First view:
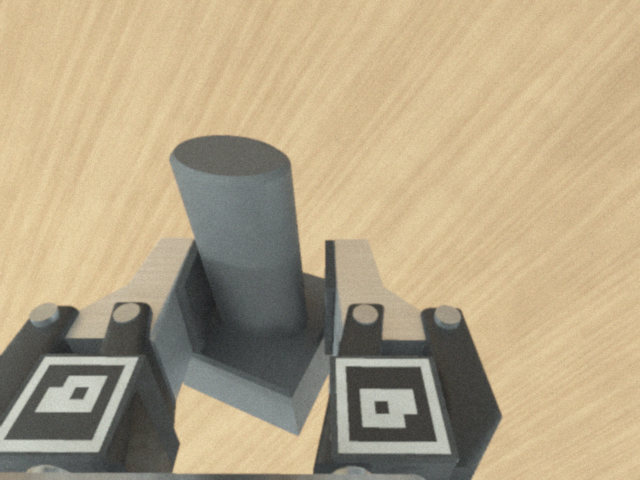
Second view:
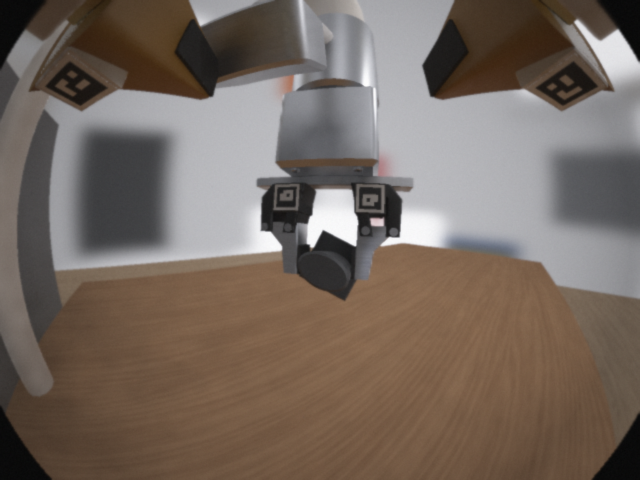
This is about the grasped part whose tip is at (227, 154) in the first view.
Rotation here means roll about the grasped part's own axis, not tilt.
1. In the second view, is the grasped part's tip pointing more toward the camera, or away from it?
toward
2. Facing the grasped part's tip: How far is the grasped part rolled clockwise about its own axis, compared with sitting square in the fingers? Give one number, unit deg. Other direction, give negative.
24
